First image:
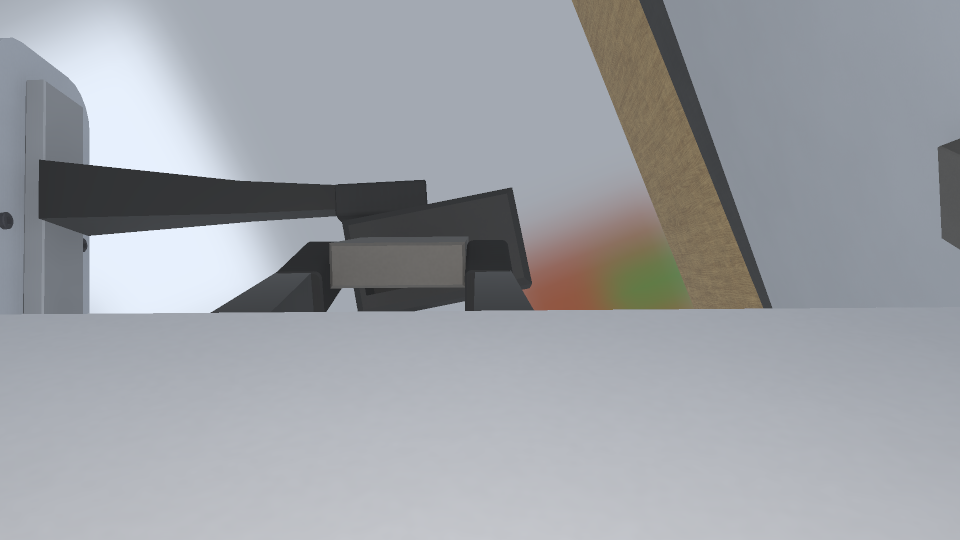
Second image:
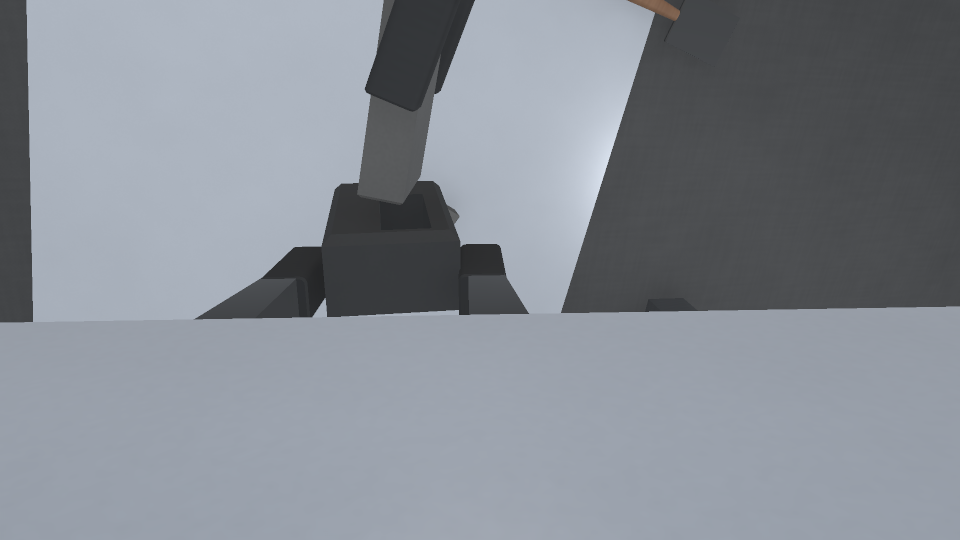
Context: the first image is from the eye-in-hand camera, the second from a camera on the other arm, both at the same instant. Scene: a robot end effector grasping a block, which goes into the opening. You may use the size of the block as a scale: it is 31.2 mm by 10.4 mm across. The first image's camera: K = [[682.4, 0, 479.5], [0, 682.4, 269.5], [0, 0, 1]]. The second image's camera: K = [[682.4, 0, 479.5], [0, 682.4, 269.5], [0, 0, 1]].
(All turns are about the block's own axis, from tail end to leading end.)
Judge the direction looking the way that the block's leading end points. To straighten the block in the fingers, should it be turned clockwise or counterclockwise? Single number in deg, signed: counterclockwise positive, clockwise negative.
0
